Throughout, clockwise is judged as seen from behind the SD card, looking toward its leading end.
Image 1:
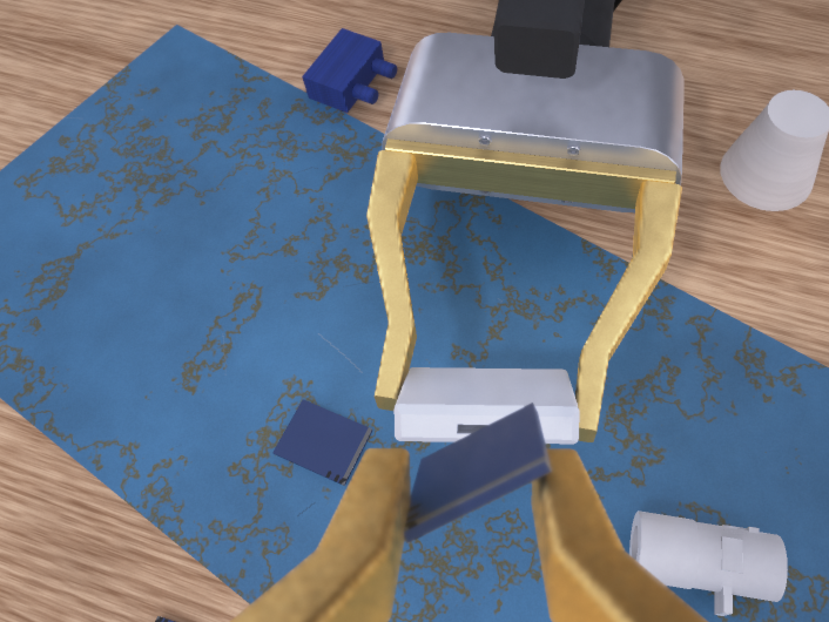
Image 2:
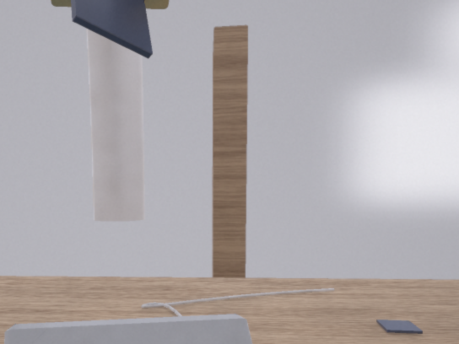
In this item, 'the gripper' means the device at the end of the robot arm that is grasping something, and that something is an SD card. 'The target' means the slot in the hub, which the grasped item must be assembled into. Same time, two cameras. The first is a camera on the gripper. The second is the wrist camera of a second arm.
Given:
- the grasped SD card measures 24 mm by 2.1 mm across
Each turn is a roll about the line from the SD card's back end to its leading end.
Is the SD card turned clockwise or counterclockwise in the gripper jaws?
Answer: Counterclockwise
